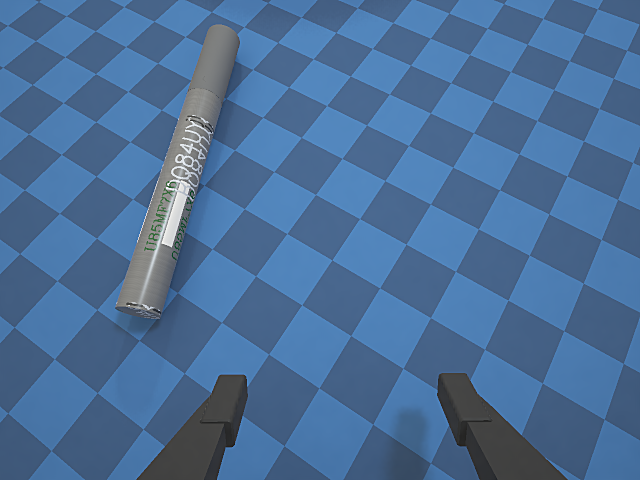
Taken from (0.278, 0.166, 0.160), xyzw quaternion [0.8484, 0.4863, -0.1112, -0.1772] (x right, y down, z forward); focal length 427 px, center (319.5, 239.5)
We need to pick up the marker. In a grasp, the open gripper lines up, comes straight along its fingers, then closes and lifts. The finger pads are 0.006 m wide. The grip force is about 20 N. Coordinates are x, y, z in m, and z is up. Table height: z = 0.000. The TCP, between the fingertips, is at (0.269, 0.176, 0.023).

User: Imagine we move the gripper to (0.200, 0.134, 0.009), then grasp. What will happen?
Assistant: It's held firmly, and lifts cleanly.

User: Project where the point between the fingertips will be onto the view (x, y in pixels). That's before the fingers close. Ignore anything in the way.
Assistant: (148, 279)

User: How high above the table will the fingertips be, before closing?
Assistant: 0.009 m
